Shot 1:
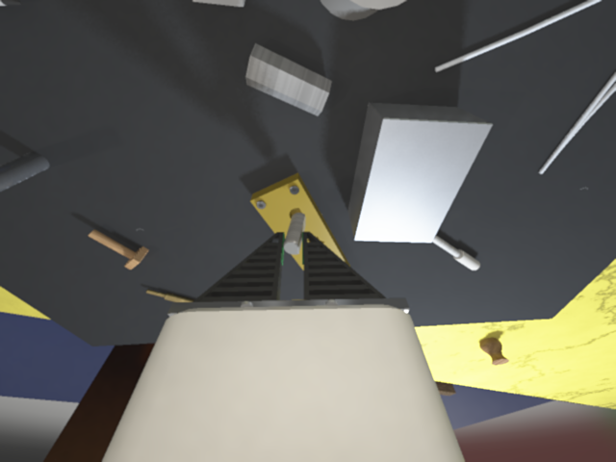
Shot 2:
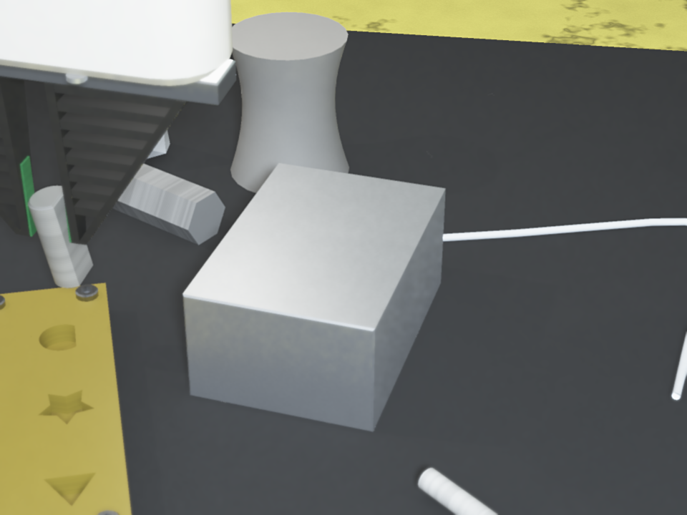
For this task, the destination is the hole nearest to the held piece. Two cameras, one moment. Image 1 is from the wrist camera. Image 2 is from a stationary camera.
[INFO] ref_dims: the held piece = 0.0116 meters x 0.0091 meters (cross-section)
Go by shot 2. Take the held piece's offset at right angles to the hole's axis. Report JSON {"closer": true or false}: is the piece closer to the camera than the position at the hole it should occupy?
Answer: {"closer": false}
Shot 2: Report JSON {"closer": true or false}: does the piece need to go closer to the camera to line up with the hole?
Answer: {"closer": true}
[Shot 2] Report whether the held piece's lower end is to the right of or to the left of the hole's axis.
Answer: right
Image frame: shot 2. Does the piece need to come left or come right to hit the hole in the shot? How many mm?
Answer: Left, 5.8 mm
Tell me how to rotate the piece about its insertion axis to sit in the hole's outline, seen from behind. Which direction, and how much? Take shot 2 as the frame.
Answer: Counterclockwise, 26 degrees
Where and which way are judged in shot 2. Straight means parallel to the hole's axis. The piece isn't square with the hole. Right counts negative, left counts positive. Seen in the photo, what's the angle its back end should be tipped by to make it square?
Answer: -10°
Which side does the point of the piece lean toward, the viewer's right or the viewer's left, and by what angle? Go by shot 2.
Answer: The viewer's right, 10°
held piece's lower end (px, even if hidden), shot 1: (300,219)
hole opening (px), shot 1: (297,214)
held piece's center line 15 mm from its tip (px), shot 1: (296,235)
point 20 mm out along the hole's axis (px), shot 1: (296,232)
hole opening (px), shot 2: (61,337)
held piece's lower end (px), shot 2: (76,276)
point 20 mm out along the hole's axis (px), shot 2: (53,276)
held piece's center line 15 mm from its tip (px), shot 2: (60,231)
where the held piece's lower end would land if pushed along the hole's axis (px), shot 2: (81,322)
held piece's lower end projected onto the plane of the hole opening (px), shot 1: (300,205)
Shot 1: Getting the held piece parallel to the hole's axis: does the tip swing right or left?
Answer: left
